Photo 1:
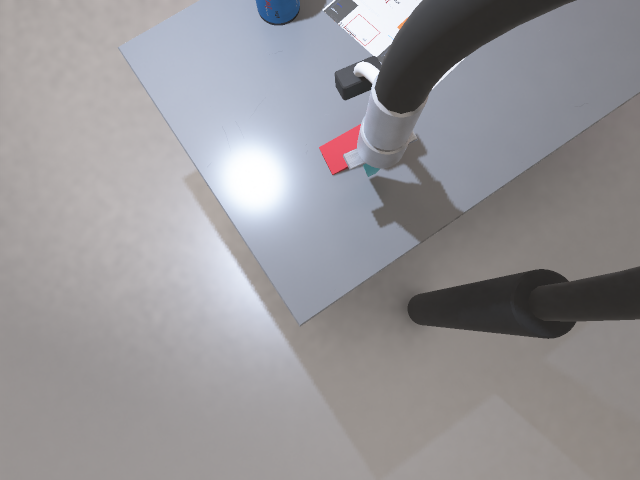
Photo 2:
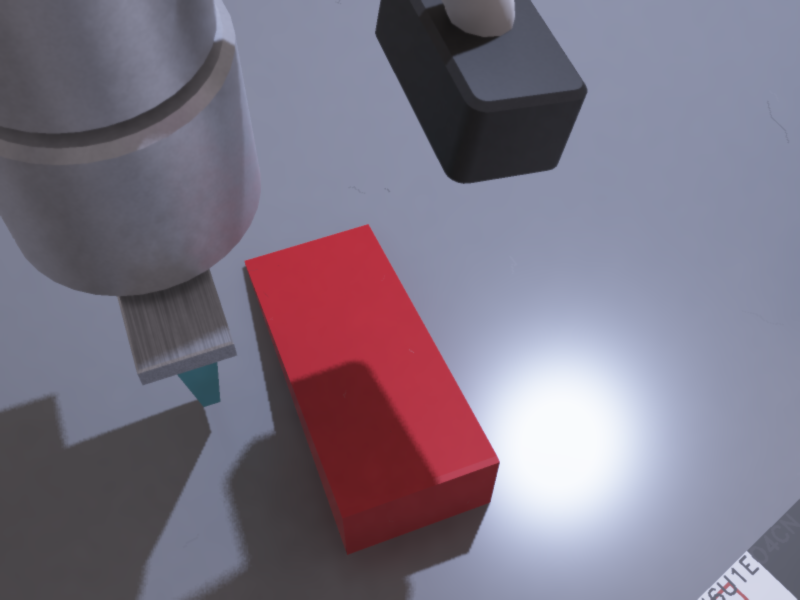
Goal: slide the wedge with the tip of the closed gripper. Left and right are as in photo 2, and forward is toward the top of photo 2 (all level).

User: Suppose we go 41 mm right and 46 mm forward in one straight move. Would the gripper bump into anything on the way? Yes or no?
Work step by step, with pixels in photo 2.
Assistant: Path of the gripper's tip: [207, 389] to [344, 268]
Height above the table: 10 mm to 10 mm
After 25 mm, a finger hits the wedge at [278, 345].
Answer: Yes
